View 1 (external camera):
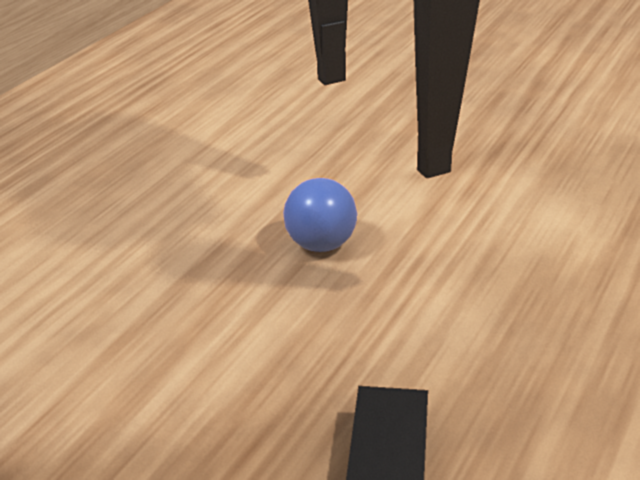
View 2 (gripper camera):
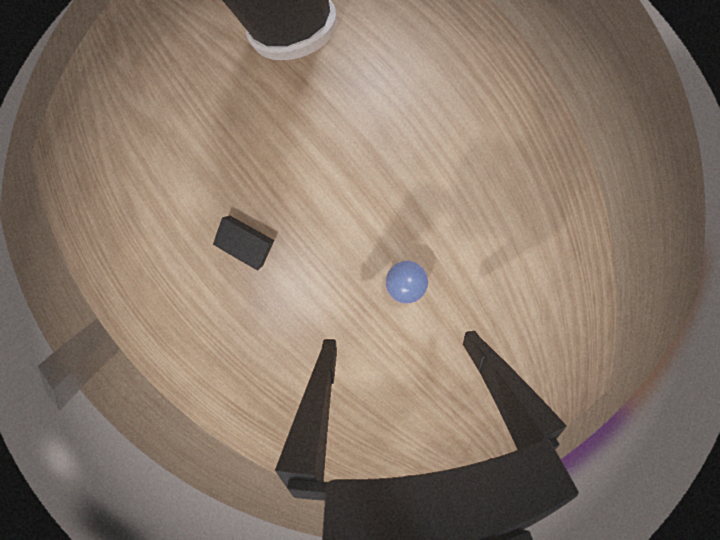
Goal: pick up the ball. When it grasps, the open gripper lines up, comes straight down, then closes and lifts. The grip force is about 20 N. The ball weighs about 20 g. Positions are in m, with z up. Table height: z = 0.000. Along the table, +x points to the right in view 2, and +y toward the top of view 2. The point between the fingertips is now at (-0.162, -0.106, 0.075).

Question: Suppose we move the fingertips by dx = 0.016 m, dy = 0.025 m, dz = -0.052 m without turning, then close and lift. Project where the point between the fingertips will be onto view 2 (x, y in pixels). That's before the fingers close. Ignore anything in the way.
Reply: (412, 287)

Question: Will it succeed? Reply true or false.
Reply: true
